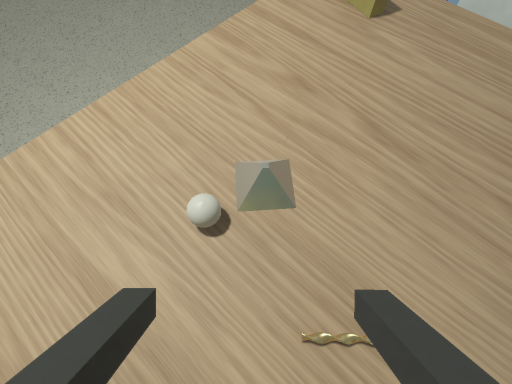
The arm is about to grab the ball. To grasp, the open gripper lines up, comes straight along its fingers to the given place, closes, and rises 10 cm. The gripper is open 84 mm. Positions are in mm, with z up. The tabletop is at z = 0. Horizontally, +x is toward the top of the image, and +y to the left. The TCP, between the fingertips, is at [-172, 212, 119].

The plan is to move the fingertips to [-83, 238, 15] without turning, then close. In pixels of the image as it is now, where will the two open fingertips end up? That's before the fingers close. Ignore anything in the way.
[177, 209] and [273, 210]

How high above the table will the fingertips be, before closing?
15 mm

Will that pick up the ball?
Yes
